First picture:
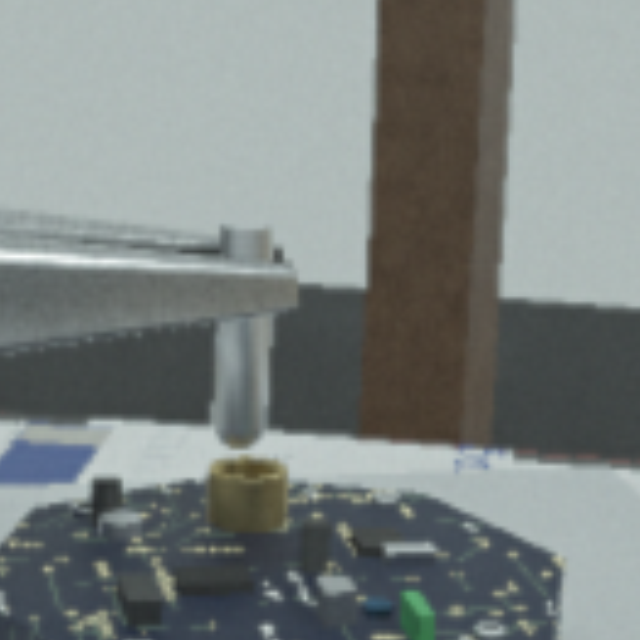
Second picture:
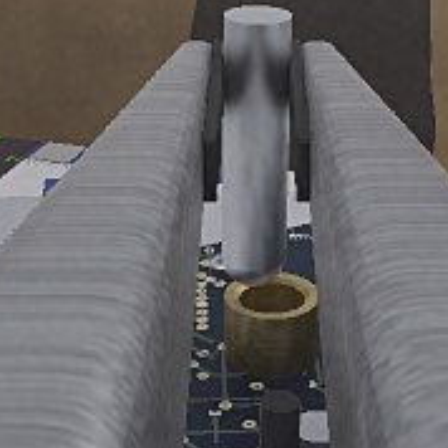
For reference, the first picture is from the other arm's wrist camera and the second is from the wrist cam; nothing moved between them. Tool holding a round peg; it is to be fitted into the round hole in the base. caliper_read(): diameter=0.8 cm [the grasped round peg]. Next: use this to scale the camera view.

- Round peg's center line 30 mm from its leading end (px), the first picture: (246, 252)
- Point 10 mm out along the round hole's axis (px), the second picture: (272, 221)
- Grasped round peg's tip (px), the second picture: (253, 282)
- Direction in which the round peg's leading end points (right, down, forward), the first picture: [-0.03, 0.94, 0.34]
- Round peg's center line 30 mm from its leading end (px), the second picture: (257, 51)
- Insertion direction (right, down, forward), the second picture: [0.00, 0.96, 0.27]
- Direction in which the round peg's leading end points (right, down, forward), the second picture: [-0.02, 0.96, 0.26]
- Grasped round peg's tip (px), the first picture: (238, 448)
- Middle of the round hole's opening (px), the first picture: (248, 467)
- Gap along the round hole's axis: 2 mm
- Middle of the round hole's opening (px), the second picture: (271, 294)
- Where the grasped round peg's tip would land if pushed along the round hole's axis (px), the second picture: (253, 299)
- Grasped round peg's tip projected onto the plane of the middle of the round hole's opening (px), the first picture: (238, 463)

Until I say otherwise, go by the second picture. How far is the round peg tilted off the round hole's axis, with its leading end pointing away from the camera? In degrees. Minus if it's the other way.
0

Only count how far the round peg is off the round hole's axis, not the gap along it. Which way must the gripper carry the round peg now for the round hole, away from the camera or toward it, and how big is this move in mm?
Away from the camera, 1 mm.
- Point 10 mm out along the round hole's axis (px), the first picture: (250, 403)

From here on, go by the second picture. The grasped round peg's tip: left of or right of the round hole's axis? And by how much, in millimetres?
Left, 2 mm
